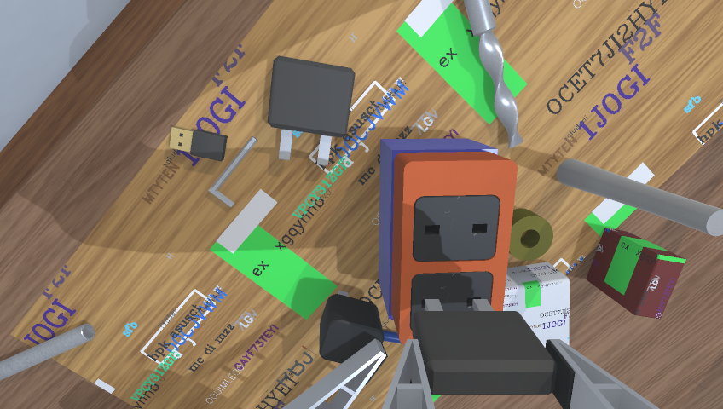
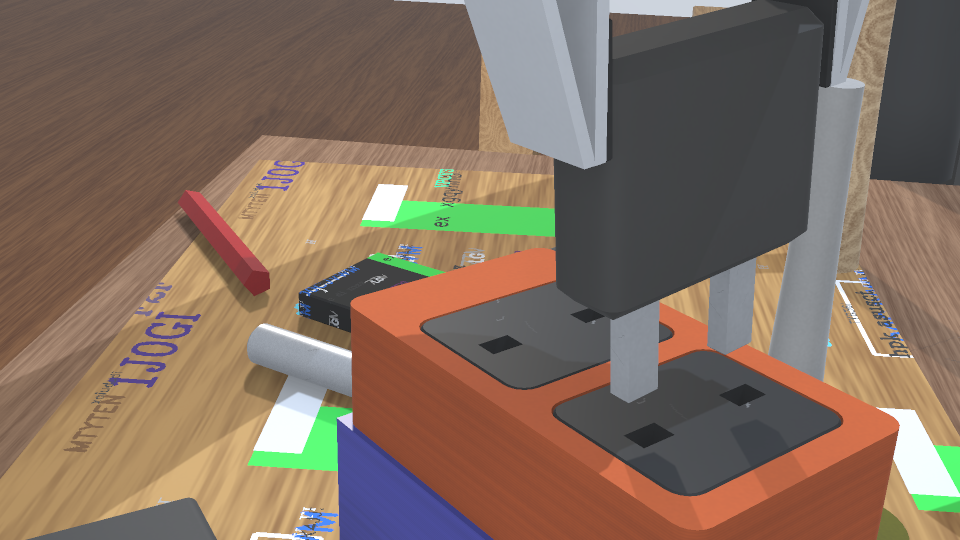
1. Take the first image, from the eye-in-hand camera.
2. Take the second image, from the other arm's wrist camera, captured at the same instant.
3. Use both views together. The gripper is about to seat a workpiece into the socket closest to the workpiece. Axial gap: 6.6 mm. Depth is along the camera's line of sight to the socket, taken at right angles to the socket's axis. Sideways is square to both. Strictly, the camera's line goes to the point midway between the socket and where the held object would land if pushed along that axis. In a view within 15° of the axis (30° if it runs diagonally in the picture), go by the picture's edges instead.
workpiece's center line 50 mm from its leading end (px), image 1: (487, 371)

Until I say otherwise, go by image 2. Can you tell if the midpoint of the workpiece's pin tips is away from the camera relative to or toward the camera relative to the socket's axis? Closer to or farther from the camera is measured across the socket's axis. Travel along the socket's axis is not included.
away

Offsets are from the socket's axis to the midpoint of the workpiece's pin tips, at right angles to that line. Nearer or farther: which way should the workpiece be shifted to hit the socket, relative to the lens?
Nearer
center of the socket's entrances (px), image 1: (451, 302)
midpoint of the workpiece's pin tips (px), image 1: (455, 302)
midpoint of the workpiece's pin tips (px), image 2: (683, 369)
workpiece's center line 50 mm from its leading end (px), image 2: (693, 65)
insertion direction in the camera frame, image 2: [-0.03, 0.92, 0.40]
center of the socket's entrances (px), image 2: (697, 414)

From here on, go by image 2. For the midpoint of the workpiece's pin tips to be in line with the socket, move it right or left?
right
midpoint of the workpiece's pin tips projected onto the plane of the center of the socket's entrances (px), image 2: (679, 404)
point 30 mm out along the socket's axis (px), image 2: (718, 242)
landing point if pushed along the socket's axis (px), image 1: (451, 295)

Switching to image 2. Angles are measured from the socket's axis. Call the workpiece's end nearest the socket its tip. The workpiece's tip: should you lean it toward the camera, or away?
toward

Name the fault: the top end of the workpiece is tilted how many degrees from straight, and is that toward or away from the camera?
3 degrees toward the camera
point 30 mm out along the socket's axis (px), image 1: (472, 339)
